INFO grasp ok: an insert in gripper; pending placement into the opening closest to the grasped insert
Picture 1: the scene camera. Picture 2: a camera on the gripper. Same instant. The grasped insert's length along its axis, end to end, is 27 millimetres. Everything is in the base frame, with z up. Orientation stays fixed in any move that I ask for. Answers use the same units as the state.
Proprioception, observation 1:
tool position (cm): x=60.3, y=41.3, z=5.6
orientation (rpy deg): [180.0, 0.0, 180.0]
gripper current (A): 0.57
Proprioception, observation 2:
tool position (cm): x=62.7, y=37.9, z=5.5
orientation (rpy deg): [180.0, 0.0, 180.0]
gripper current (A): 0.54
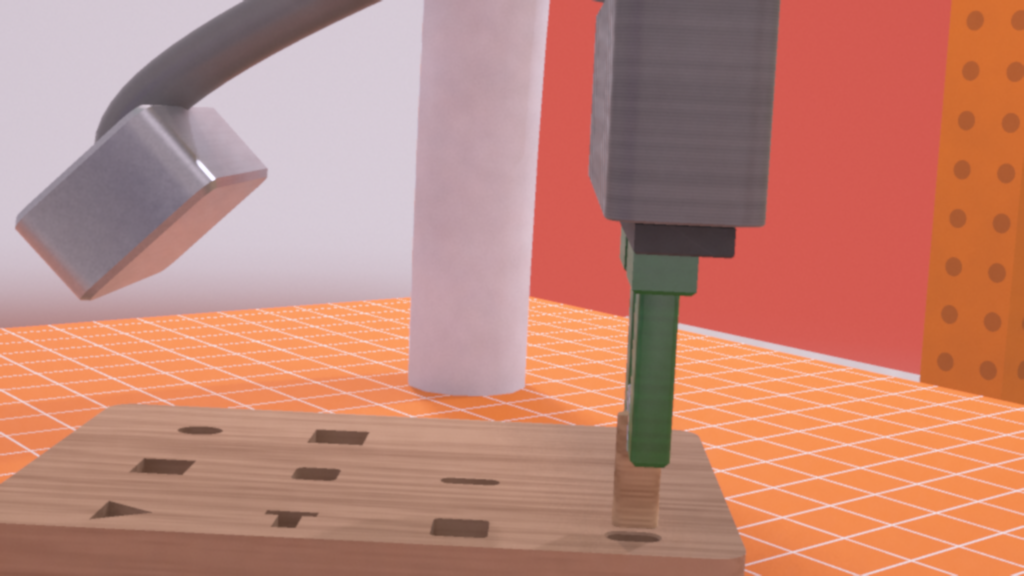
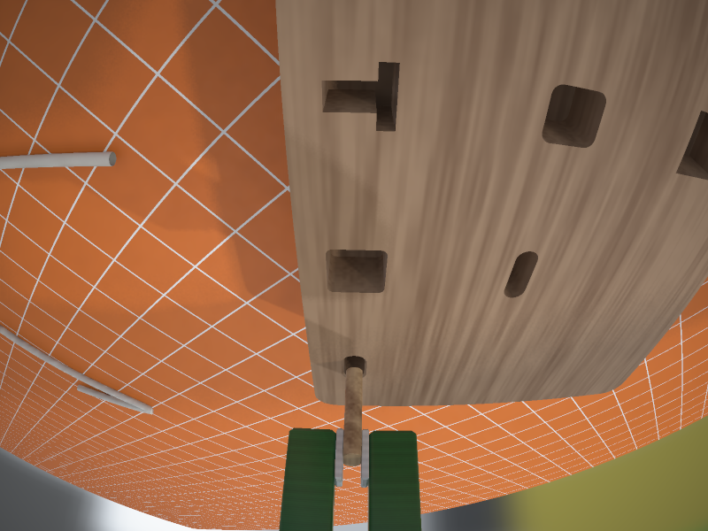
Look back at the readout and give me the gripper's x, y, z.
x=62.7, y=37.9, z=5.5

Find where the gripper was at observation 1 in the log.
x=60.3, y=41.3, z=5.6

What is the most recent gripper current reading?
0.54 A

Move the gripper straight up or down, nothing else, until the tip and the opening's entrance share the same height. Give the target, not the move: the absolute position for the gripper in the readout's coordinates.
x=62.7, y=37.9, z=5.2
